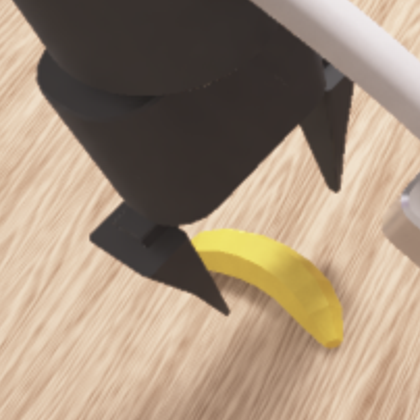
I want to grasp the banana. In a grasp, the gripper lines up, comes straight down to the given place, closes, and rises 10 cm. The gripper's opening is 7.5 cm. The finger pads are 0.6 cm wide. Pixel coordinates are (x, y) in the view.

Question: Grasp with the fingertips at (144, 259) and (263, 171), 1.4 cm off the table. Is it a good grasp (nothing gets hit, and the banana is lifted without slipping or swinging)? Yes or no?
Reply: No
